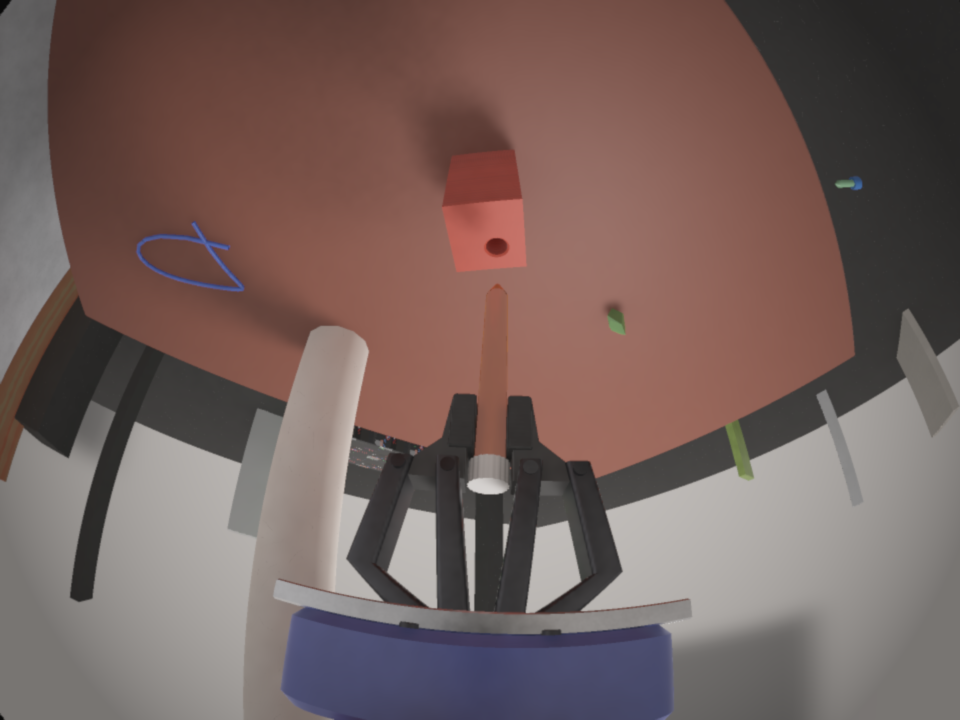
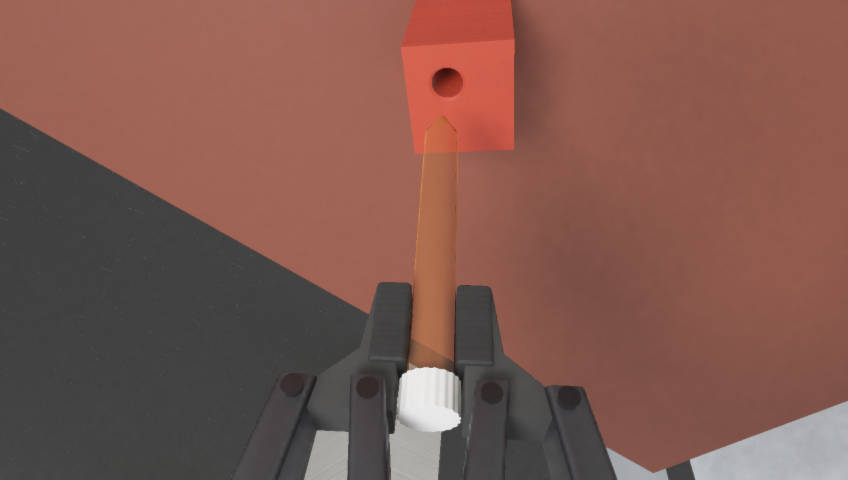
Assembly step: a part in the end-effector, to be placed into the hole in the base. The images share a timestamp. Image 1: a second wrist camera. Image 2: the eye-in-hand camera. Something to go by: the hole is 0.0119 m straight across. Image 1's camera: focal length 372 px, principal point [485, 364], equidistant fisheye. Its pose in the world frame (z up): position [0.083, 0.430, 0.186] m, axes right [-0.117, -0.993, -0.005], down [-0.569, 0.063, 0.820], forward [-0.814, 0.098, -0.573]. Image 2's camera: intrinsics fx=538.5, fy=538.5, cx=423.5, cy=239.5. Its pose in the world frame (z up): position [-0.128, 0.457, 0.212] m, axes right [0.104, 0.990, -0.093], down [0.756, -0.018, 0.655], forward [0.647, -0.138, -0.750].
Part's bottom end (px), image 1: [497, 285]
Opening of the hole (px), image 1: [496, 247]
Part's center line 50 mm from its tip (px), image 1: [494, 360]
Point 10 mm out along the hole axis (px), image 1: [497, 258]
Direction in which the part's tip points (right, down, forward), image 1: [0.05, -0.74, 0.67]
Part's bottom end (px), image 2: [442, 118]
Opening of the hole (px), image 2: [447, 84]
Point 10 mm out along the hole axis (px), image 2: [445, 96]
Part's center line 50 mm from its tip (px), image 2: [437, 228]
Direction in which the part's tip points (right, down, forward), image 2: [0.05, -0.74, 0.67]
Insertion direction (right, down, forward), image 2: [0.09, -0.65, 0.75]
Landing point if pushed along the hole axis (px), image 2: [447, 80]
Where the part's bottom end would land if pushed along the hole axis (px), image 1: [496, 249]
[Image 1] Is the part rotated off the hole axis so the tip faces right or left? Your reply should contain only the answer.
Right
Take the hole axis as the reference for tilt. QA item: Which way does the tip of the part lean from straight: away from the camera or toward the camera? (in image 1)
The tip leans 7° away from the camera.
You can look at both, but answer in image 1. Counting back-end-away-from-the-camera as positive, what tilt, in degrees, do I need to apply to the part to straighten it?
7 degrees
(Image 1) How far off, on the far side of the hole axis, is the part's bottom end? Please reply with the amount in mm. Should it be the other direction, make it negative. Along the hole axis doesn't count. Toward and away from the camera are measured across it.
1.5
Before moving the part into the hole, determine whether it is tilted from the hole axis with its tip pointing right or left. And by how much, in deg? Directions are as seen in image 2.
Left, 3 deg
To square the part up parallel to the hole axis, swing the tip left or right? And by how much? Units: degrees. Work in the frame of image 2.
Right, 3 deg
